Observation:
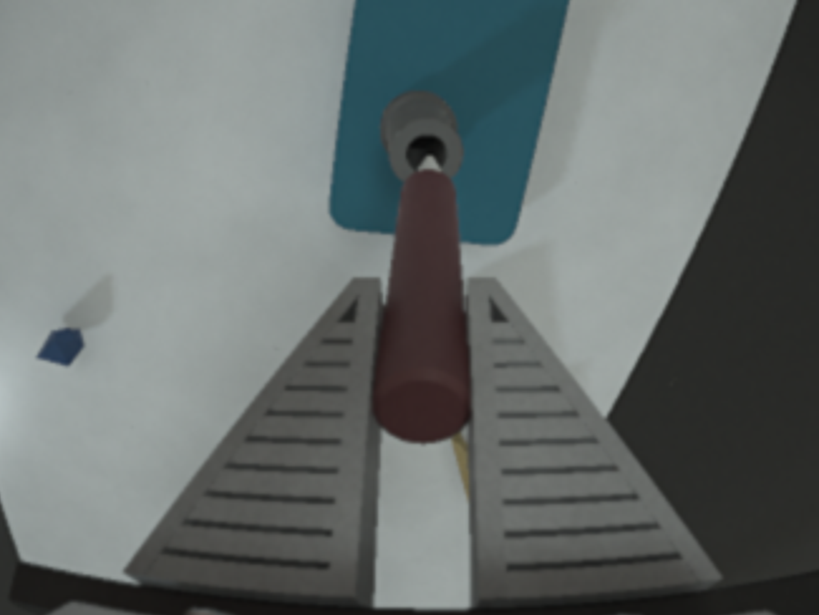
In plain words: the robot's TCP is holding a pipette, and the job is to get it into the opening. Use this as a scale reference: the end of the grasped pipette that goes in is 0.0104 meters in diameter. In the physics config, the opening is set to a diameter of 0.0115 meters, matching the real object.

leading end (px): (429, 159)
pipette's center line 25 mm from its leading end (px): (428, 192)
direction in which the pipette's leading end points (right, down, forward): [-0.01, -0.53, 0.85]
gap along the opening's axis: 6 mm
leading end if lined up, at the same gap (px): (428, 160)
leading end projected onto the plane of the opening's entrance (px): (427, 153)
